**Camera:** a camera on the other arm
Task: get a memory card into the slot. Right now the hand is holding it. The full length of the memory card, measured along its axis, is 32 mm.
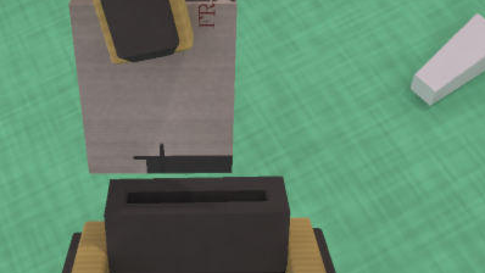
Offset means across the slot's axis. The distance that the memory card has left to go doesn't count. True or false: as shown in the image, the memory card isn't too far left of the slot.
False
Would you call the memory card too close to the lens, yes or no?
Yes
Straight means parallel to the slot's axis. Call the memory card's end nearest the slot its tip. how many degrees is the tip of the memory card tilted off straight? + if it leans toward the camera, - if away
-6°
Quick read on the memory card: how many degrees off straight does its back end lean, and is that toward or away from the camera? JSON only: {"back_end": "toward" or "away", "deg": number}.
{"back_end": "toward", "deg": 6}
